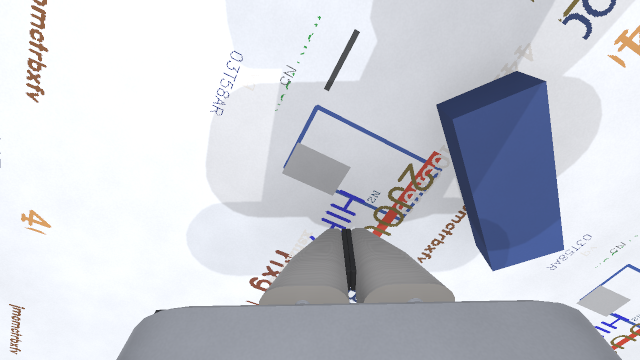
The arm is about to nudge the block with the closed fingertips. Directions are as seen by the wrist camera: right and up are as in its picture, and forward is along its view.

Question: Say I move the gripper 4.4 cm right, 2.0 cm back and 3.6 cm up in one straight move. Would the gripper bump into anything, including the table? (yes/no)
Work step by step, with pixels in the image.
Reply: Path of the gripper's tip: (345, 237) to (459, 158)
Height above the table: 0.9 cm to 0.9 cm
After 4.2 cm, a finger hits the block at (469, 182).
Answer: yes

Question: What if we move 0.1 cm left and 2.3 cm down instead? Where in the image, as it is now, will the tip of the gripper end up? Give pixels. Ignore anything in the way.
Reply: (343, 287)
